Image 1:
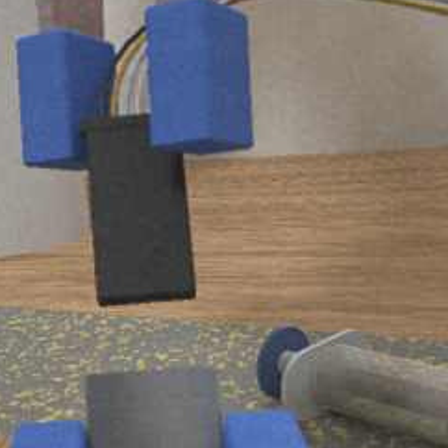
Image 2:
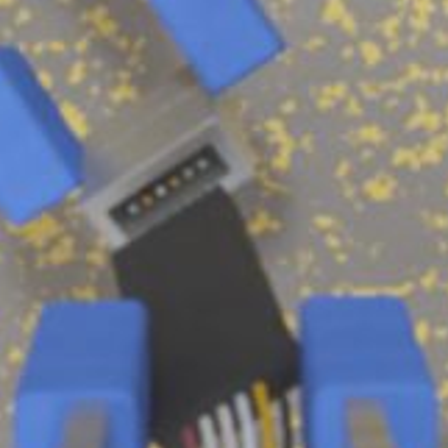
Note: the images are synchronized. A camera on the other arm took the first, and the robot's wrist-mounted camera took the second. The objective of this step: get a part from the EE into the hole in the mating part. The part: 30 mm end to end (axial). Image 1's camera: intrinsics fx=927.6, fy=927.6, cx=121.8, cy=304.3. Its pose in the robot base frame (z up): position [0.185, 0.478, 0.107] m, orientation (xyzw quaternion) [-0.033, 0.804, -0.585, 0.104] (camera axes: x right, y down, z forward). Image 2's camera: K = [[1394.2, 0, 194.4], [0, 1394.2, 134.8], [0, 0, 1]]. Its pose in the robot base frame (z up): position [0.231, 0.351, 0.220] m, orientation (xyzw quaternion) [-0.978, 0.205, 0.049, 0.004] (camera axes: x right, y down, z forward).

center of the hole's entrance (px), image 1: (151, 369)
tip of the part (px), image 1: (147, 299)
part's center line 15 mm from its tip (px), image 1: (139, 207)
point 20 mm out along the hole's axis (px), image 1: (144, 237)
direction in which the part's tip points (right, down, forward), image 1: [0.07, 0.96, -0.28]
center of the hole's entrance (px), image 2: (168, 191)
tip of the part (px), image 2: (173, 229)
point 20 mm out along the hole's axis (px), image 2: (177, 267)
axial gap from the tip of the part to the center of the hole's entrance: 11 mm
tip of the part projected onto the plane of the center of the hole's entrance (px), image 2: (169, 192)
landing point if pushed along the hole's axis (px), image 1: (150, 369)
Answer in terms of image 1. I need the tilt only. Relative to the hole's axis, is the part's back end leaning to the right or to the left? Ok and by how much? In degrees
2 degrees left
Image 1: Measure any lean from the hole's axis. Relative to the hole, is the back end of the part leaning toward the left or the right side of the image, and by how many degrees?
Toward the left side, 2 degrees
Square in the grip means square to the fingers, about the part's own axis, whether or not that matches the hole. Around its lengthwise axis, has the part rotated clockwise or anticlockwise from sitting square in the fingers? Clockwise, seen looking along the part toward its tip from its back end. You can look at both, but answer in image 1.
anticlockwise
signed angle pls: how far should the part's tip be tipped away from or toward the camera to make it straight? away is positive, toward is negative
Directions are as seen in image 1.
+11°
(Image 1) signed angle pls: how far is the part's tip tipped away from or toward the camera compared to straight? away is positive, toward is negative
-11°
